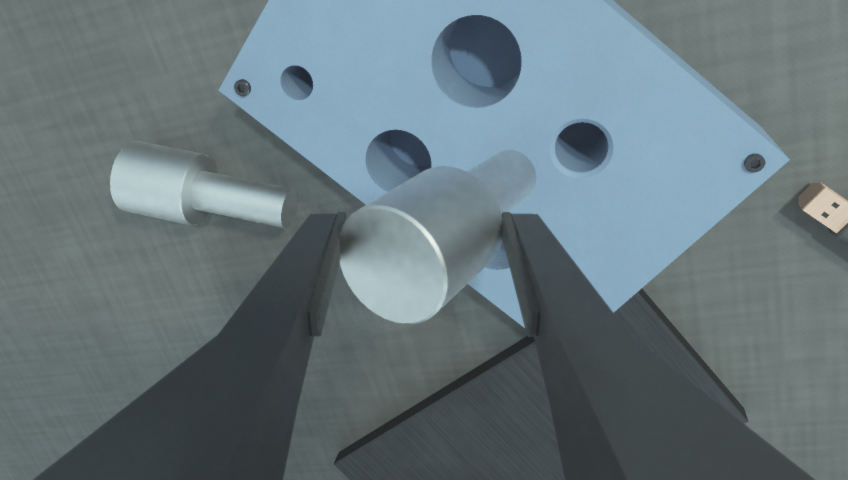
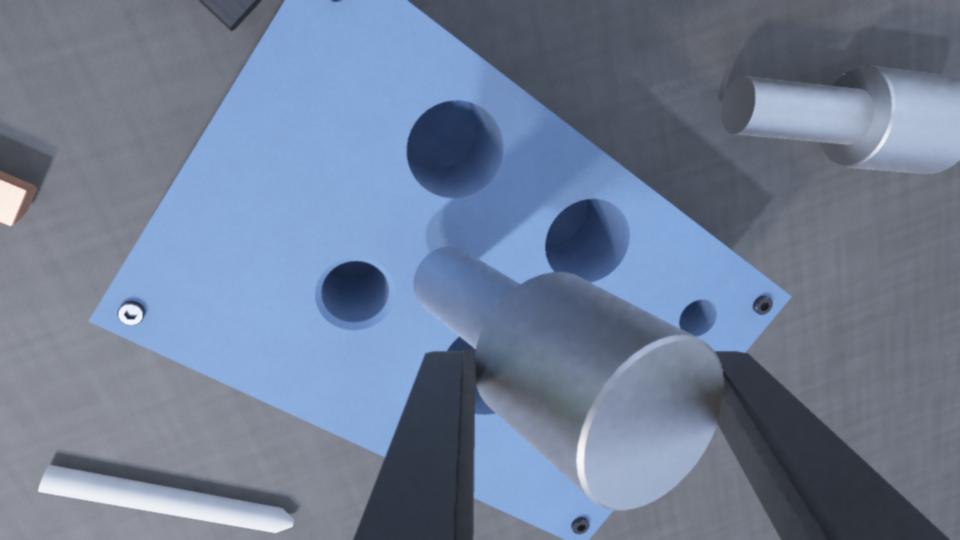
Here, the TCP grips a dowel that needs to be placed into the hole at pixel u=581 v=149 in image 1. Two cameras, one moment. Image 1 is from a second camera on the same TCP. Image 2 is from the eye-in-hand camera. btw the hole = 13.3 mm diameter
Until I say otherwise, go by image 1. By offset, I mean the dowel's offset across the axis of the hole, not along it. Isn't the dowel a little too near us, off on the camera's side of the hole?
No
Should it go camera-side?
Yes.
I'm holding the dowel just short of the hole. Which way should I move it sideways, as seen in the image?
Right.
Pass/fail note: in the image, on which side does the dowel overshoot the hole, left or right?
Left
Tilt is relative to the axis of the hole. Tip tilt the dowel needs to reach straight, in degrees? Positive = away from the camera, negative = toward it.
+2°
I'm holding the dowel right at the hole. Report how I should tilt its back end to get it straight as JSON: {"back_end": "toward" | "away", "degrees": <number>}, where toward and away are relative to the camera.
{"back_end": "toward", "degrees": 2}
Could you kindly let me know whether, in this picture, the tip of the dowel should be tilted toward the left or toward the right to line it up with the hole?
The tip should be tilted toward the left.
